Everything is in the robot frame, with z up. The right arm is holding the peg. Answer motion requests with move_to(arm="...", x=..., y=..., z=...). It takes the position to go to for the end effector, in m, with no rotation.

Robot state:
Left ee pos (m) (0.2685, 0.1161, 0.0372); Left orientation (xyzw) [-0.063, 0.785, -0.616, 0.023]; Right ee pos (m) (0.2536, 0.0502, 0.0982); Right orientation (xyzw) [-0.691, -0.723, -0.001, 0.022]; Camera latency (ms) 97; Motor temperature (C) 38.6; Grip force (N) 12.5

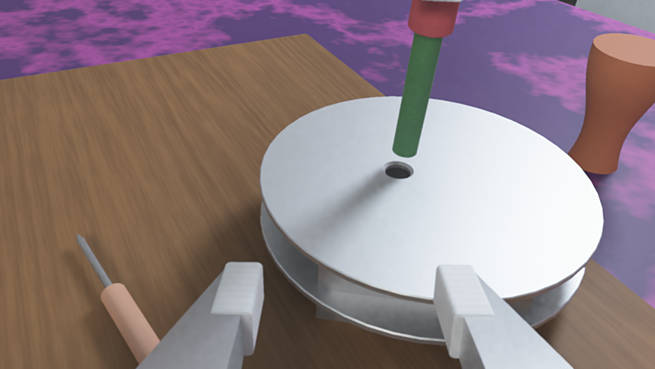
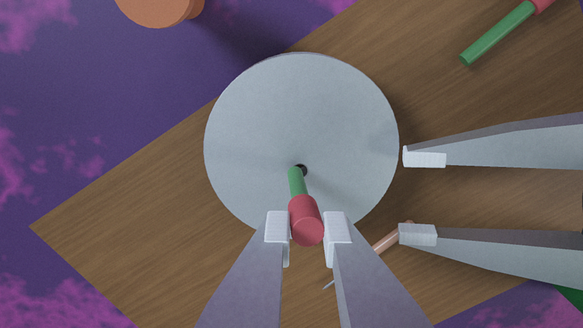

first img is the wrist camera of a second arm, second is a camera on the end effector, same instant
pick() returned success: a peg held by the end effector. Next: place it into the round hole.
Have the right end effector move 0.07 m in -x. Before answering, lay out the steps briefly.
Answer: Now at (0.2536, 0.0502, 0.0982)
Move by (-0.0700, 0.0000, 0.0000)
x: 0.2536 - 0.0700 = 0.1836
y: 0.0502 + 0.0000 = 0.0502
z: 0.0982 + 0.0000 = 0.0982
Final answer: move_to(arm="right", x=0.1836, y=0.0502, z=0.0982)
